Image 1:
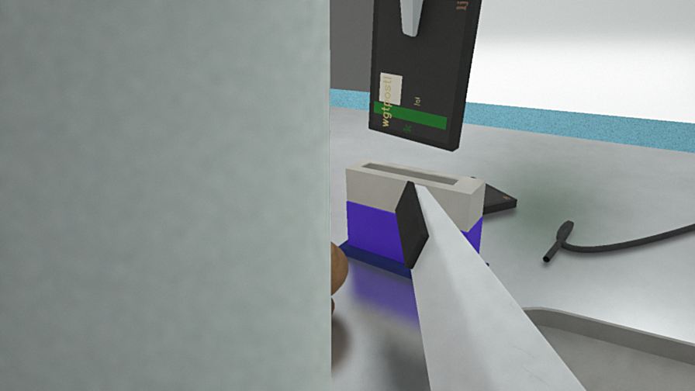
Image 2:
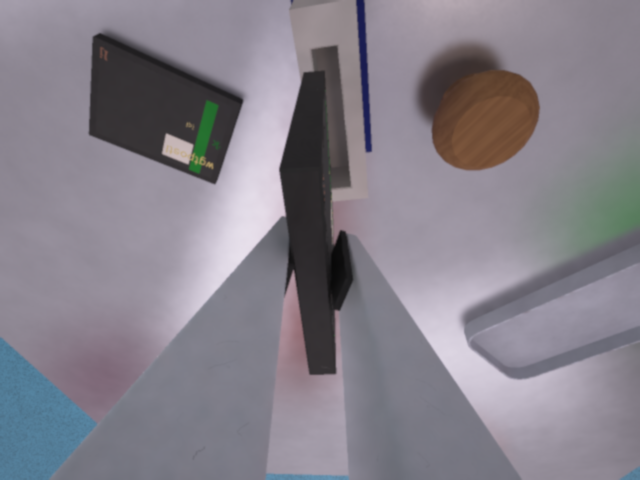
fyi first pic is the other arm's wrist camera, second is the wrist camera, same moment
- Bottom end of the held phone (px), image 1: (410, 138)
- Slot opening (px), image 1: (407, 172)
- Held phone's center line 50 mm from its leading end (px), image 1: (417, 67)
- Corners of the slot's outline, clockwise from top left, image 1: (361, 166), (369, 162), (459, 179), (452, 184)
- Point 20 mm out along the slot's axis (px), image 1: (408, 146)
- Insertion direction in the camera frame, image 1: [0.04, 0.92, 0.40]
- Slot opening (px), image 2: (333, 127)
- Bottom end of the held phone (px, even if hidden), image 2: (320, 153)
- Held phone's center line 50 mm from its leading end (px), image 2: (317, 206)
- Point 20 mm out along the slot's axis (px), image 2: (333, 145)
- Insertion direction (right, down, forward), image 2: [0.04, -0.67, 0.74]
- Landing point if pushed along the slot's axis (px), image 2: (321, 131)
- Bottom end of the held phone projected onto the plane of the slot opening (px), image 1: (410, 169)

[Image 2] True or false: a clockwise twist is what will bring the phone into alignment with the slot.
False

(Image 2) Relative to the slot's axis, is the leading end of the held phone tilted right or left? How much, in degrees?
Left, 1°

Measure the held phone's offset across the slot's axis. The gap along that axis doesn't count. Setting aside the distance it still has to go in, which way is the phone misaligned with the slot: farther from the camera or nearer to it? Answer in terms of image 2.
Farther

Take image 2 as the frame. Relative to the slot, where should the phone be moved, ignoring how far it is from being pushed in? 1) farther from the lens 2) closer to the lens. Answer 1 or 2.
2

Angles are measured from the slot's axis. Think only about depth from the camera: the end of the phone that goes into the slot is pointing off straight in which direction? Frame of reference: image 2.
Away from the camera

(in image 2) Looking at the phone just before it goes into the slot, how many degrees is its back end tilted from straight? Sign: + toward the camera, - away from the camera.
+5°

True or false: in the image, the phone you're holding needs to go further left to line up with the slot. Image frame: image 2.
False

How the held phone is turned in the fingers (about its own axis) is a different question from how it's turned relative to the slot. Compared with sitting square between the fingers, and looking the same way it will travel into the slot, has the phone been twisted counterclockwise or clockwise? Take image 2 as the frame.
counterclockwise

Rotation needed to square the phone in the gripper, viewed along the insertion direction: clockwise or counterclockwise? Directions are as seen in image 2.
Clockwise
